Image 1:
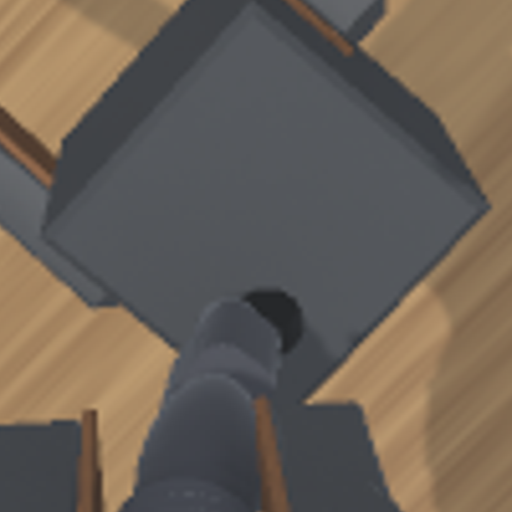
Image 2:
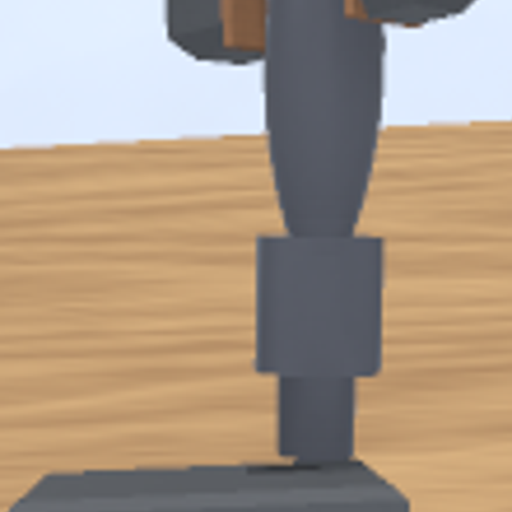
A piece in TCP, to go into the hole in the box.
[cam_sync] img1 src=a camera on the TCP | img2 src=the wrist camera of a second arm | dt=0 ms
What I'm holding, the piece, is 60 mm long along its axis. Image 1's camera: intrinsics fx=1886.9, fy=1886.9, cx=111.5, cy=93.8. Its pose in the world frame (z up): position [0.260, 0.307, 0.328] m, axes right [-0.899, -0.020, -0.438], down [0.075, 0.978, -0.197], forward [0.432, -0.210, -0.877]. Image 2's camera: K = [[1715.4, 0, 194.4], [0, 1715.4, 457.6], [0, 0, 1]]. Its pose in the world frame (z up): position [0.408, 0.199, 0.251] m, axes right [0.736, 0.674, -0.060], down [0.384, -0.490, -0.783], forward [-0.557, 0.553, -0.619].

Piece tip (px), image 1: (230, 331)
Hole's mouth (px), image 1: (267, 323)
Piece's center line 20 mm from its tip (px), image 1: (215, 407)
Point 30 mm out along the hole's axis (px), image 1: (285, 446)
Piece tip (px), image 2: (314, 455)
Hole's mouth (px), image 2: (284, 468)
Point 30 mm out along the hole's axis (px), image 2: (270, 131)
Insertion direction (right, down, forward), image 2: [0.04, 1.00, 0.07]
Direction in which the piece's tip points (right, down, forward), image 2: [-0.01, 0.99, 0.15]
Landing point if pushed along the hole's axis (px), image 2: (315, 469)
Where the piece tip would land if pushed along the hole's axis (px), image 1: (230, 326)

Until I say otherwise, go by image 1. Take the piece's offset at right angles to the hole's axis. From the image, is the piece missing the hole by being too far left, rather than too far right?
Yes

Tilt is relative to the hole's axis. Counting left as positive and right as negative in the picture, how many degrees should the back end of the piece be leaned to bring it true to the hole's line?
-5°

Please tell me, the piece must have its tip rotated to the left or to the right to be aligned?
To the left.

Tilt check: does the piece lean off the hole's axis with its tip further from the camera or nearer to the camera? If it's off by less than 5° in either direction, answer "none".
none

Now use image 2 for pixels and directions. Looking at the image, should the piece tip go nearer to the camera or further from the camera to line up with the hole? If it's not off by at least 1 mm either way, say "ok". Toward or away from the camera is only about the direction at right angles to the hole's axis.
Further

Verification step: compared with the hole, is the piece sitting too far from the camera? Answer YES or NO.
NO
